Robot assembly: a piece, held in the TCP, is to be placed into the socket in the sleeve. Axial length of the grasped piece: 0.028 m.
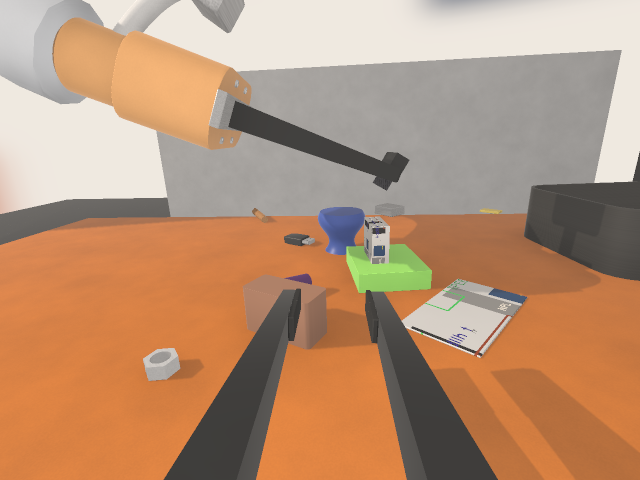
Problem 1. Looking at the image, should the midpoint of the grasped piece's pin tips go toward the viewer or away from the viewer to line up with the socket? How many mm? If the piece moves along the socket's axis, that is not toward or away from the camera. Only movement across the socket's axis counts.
Hard to tell from this view: probably between 0.0 mm and 15.0 mm away. I'd look again from closer, or from another side.
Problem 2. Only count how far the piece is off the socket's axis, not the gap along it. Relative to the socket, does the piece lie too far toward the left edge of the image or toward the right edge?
It lies too far toward the right edge.
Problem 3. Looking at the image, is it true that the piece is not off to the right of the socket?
No
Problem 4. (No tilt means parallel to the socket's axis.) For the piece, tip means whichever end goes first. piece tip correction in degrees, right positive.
30
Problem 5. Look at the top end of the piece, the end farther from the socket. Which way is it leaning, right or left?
Right
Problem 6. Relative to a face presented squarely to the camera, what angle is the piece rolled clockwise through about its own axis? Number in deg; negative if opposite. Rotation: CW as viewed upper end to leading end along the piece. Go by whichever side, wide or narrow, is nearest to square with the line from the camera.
-14
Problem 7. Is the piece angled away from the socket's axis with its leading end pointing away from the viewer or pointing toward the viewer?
Toward
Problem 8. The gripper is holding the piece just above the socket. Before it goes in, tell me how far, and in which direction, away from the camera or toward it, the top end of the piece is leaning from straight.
8 degrees, away from the camera
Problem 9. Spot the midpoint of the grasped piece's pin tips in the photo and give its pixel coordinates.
[379, 186]
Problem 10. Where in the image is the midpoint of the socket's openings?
[376, 221]
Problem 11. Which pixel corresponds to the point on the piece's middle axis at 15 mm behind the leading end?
[389, 170]
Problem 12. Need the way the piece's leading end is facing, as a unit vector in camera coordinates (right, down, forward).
[-0.49, 0.85, 0.22]
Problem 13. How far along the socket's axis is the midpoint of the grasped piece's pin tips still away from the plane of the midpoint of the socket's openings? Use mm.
31.4 mm
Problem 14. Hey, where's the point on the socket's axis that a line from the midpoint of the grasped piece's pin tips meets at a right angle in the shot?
[377, 184]
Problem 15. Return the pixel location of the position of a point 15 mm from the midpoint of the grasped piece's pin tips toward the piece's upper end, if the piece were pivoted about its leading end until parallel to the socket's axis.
[379, 167]
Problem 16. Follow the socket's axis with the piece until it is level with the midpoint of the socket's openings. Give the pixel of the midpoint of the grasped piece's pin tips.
[378, 224]
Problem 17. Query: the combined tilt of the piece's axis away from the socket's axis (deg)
31
